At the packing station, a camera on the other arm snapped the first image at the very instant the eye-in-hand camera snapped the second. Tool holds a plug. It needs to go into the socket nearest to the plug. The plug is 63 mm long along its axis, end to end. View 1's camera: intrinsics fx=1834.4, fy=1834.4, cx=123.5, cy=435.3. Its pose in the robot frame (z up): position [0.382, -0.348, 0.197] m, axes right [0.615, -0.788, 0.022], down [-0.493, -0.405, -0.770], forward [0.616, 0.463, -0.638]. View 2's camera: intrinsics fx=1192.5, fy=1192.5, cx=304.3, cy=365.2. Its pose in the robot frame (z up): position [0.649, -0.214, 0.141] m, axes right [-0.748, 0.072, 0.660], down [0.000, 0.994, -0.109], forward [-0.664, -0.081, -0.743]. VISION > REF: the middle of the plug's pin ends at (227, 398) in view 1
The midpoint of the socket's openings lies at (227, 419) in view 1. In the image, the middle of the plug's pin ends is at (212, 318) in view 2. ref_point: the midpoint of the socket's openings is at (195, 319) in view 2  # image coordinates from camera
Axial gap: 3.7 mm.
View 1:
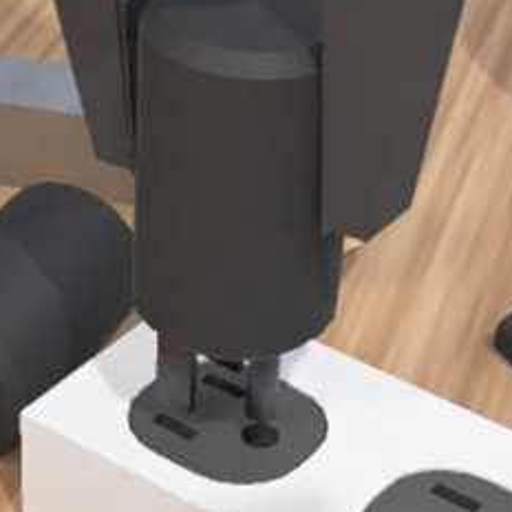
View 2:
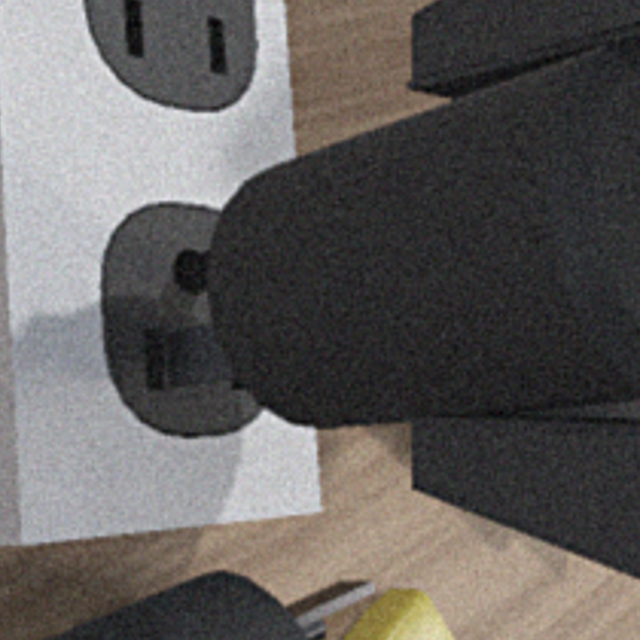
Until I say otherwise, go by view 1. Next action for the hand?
It's lined up and straight, so slide it straight in.
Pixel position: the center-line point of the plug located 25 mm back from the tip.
(237, 258)
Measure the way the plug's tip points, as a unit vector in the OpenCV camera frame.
[-0.02, 0.77, 0.63]
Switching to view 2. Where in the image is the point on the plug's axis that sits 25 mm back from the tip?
(356, 286)
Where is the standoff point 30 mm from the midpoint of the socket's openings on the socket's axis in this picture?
(366, 279)
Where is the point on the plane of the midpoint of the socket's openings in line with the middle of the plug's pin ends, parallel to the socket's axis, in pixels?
(194, 322)
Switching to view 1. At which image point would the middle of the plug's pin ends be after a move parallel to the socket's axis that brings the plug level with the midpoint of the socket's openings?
(226, 418)
